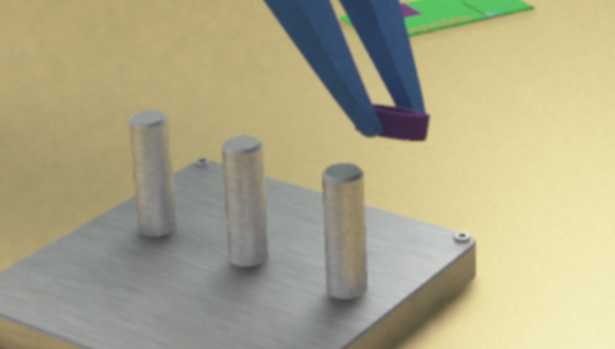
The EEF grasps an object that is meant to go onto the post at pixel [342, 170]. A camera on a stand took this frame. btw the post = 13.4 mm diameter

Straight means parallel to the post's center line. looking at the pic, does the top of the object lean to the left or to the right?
right
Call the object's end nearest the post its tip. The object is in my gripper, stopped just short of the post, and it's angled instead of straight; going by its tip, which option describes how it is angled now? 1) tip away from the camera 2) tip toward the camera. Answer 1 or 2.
2
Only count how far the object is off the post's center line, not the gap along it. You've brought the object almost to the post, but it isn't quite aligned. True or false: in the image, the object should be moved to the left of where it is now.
True
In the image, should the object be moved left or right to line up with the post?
Left
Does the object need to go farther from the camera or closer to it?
Farther from the camera, by 3 mm.
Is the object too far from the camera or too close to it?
Too close to the camera, by 3 mm.
